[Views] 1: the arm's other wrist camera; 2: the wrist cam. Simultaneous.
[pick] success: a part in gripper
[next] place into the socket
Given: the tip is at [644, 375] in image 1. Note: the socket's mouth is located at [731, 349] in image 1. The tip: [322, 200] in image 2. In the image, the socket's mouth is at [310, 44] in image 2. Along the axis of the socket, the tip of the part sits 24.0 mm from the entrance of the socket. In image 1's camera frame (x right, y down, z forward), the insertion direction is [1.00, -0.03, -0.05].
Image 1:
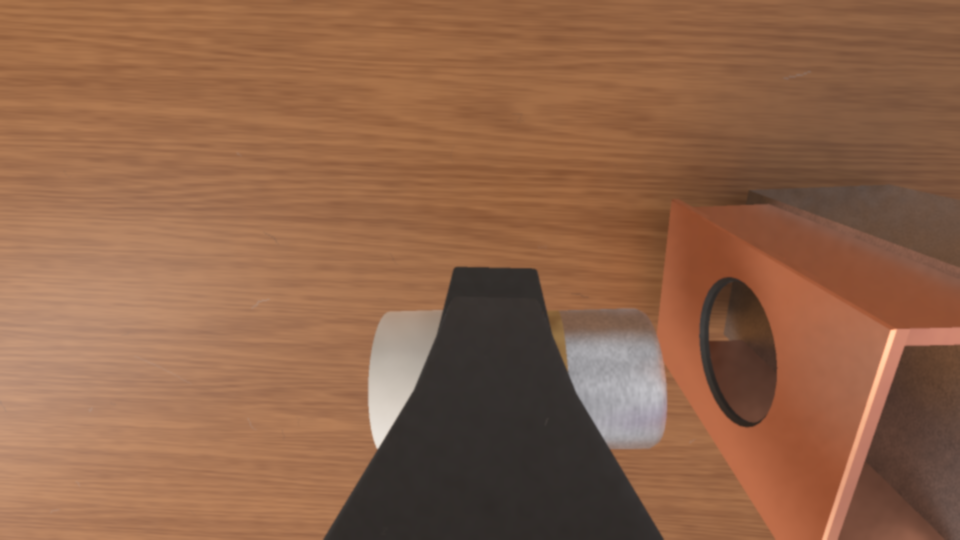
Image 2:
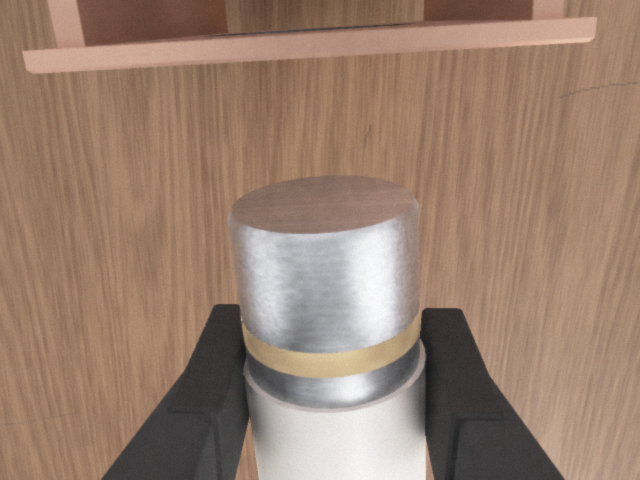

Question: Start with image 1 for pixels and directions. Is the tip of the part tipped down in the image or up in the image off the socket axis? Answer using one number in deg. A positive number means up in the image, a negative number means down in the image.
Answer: 0
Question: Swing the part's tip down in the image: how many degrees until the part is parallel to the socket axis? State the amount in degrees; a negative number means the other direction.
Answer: 0
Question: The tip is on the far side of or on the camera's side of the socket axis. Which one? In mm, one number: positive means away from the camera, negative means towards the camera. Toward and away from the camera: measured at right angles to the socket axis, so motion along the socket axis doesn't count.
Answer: -7.1
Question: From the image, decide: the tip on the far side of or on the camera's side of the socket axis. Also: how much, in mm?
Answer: Camera's side, 7.1 mm
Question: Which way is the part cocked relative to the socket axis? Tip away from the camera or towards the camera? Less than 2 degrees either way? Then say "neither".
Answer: neither
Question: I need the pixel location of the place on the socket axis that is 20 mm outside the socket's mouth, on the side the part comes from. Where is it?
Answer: [649, 351]
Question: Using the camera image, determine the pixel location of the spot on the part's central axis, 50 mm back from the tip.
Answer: [431, 380]
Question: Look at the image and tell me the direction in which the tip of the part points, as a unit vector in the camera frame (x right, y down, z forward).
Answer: [1.00, -0.04, -0.07]
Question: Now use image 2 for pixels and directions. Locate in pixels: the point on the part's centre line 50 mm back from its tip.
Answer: [339, 440]
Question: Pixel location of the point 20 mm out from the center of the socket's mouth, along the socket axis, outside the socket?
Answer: [318, 163]
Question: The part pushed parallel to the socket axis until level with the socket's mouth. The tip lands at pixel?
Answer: [313, 46]
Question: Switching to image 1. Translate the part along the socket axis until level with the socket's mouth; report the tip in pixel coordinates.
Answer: [750, 373]
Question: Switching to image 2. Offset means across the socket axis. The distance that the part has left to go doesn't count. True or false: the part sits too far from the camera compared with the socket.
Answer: False
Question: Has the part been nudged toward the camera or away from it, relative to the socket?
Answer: Toward it
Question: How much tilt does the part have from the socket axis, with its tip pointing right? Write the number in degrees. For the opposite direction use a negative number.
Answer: -1
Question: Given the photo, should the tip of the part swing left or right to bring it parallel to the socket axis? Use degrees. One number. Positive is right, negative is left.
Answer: 1
